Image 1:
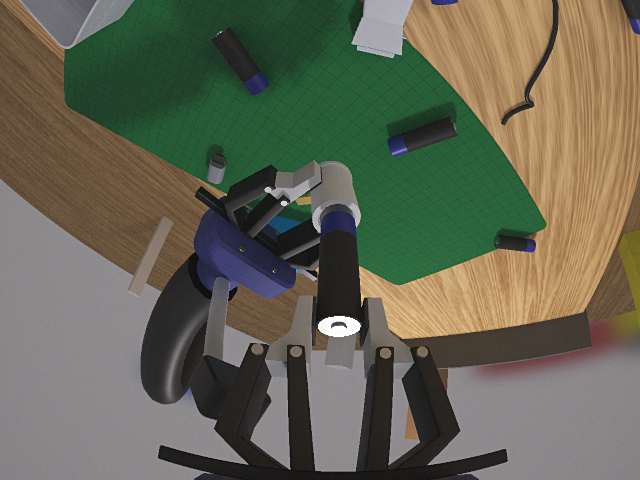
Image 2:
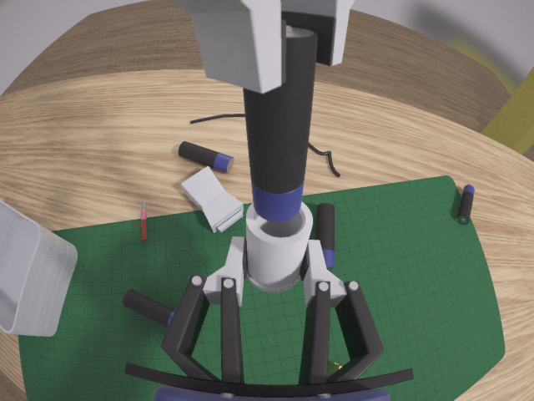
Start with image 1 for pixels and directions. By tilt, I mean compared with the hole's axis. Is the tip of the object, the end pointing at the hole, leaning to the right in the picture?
Yes

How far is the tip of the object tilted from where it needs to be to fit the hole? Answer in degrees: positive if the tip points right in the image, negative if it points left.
+6°

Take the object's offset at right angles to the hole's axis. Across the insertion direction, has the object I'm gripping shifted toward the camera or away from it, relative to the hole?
It has shifted toward the camera.

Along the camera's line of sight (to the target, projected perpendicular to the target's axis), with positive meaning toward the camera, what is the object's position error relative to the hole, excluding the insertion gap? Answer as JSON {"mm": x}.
{"mm": 2.1}

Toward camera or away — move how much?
2.1 mm away from the camera.
